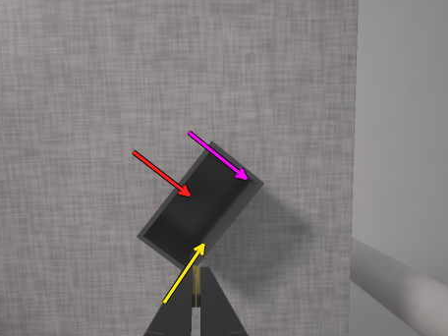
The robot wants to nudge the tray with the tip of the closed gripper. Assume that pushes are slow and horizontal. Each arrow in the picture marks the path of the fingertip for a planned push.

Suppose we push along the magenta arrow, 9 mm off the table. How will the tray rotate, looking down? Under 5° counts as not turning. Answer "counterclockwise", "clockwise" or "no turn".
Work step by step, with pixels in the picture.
The push goes from [189, 133] to [245, 177].
In the picture, it goes mostly right.
The center of mass is at [199, 203].
The push's line passes above the center of mass.
Pushing right, above the center of mass, turns it clockwise.
Answer: clockwise
